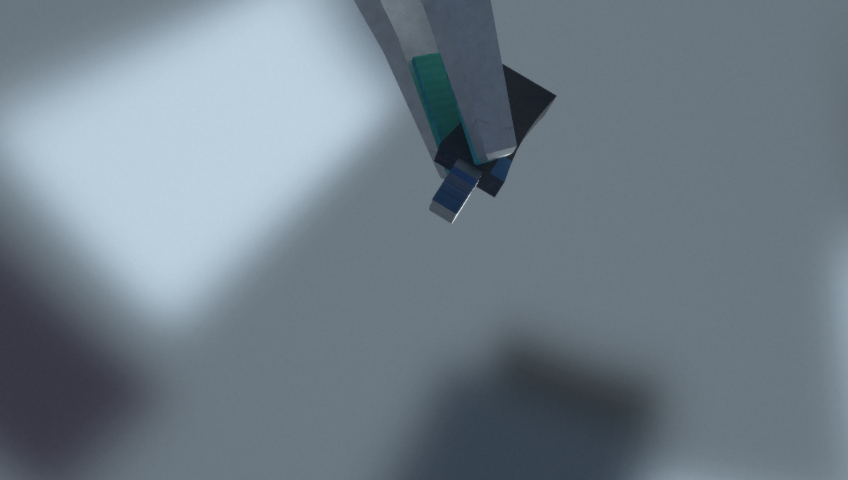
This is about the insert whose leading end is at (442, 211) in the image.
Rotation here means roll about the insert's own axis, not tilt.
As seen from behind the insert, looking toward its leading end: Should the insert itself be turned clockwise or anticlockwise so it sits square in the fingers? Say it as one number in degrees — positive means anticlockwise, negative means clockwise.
19

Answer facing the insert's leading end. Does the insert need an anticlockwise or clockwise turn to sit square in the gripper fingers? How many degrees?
Clockwise, 19°

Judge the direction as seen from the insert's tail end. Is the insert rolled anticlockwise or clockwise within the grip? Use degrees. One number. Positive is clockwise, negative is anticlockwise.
19

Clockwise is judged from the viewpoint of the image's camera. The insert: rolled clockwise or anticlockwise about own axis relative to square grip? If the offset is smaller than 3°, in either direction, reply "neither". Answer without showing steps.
Anticlockwise
